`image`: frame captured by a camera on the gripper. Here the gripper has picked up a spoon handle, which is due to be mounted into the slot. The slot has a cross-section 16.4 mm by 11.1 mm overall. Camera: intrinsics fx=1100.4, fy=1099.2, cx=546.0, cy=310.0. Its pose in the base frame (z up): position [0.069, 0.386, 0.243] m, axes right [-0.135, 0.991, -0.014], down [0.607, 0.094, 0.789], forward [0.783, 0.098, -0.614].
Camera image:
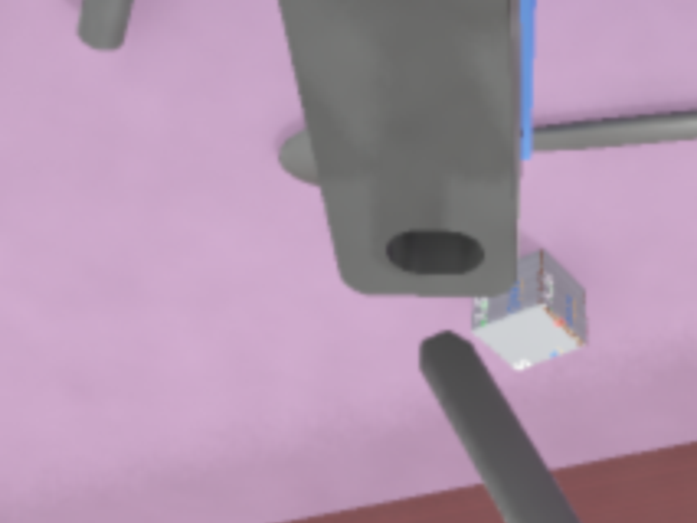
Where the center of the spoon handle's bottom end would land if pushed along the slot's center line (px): (440, 292)

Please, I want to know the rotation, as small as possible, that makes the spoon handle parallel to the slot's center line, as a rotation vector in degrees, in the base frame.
[30, 1, 0]
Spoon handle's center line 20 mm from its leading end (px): (489, 430)
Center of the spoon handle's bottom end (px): (435, 338)

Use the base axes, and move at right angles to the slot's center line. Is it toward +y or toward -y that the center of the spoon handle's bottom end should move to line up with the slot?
-y
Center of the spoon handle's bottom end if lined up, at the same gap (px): (430, 300)

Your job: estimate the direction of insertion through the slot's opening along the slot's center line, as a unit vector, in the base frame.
[0.00, 0.00, -1.00]
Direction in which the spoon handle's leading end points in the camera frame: [-0.48, -0.72, 0.50]
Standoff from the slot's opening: 10 mm

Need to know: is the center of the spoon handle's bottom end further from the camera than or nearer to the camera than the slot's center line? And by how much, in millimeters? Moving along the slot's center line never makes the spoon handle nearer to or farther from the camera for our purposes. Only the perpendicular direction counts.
Further, 10 mm

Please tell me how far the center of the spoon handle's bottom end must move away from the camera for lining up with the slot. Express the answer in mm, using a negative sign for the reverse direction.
-10

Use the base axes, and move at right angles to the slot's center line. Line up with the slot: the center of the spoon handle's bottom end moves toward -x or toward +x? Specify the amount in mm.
-x, 10 mm

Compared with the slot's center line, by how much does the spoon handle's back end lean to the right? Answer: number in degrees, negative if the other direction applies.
+30

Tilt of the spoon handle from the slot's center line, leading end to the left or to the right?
Left
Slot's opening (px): (435, 253)
